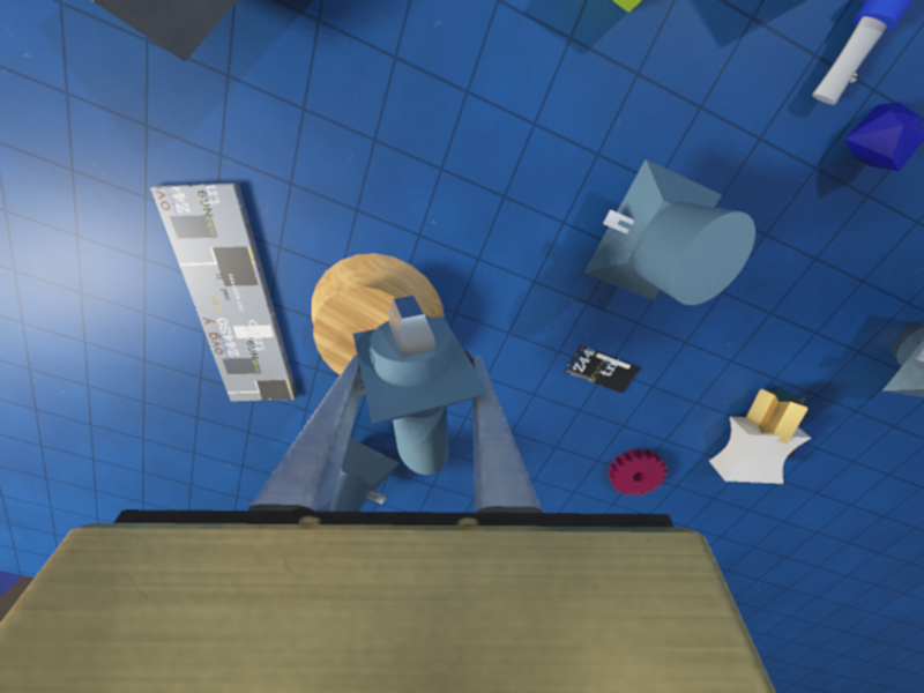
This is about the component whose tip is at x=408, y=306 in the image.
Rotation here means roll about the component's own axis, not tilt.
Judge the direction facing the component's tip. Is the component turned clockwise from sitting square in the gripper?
no
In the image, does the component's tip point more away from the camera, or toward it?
toward
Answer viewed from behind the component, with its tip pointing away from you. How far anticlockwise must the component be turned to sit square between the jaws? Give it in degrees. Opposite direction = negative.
+20
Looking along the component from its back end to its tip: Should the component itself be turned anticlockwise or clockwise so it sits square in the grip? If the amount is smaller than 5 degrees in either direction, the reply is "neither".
anticlockwise
